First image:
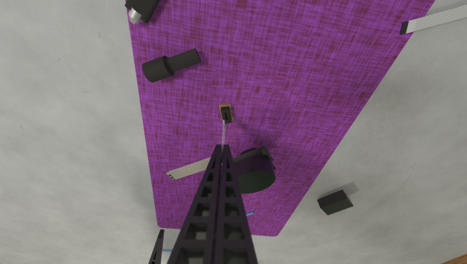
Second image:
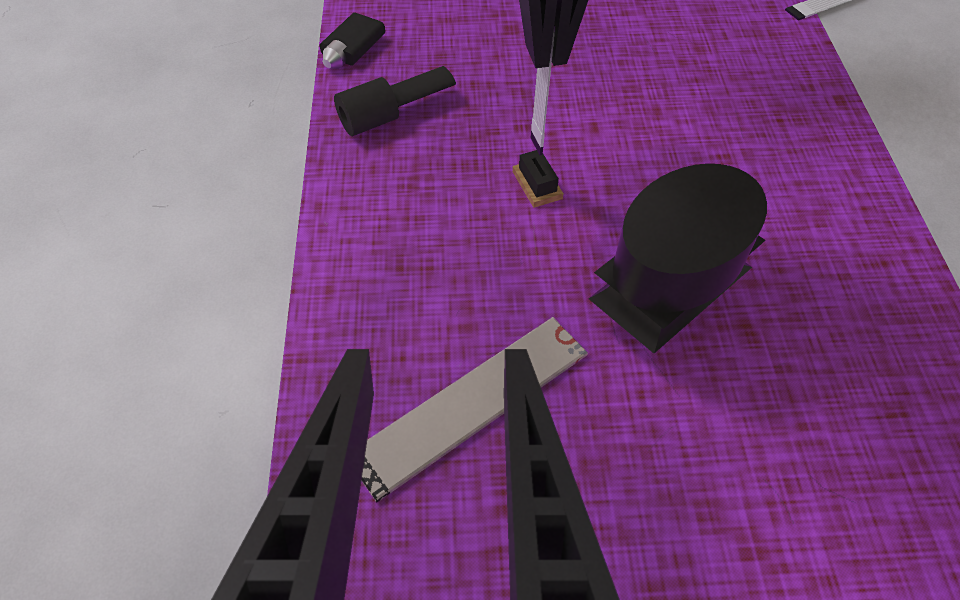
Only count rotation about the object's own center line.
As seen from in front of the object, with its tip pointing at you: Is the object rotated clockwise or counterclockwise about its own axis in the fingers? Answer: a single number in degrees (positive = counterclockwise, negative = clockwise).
-6
